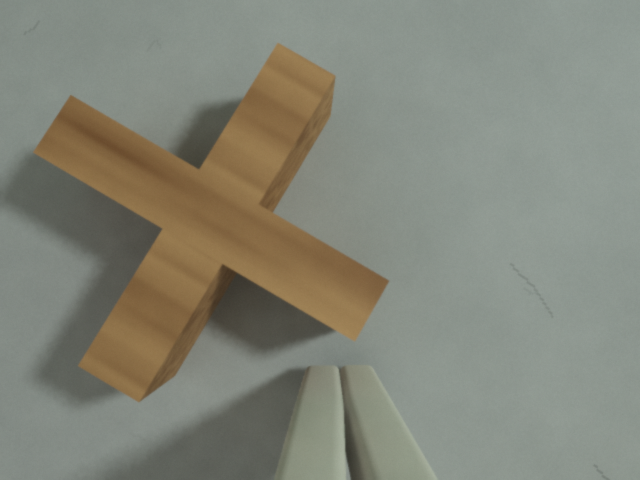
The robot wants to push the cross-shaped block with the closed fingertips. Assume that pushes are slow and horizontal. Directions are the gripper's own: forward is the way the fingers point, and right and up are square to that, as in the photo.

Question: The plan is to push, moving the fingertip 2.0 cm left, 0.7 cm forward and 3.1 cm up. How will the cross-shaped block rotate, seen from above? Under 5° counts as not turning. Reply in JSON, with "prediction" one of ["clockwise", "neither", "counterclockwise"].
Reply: {"prediction": "counterclockwise"}

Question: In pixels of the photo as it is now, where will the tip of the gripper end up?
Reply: (259, 266)

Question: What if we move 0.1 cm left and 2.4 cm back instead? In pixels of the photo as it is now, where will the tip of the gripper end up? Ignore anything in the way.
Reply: (343, 449)
